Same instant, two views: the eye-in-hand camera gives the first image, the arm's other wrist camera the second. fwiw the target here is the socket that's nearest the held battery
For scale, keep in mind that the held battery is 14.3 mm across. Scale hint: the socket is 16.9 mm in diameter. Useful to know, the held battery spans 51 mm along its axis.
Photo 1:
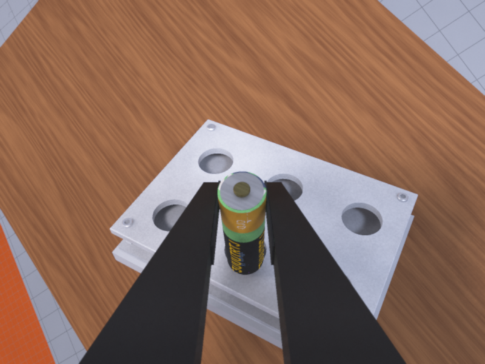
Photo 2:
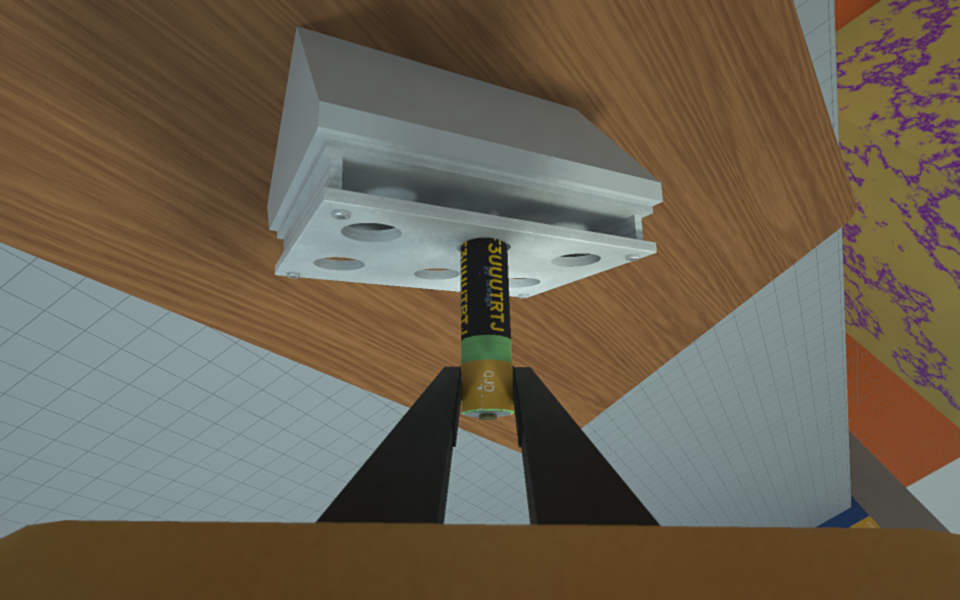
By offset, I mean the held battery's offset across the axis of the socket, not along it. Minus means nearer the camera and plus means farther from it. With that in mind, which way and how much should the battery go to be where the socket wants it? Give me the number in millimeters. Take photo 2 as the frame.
+4.6 mm

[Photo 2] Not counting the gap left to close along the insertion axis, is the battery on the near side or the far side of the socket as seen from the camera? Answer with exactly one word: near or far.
near

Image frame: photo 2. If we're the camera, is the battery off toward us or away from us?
toward us

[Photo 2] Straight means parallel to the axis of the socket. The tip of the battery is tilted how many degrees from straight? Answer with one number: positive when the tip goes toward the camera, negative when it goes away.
-8°

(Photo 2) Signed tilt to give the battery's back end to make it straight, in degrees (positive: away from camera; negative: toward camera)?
+8°
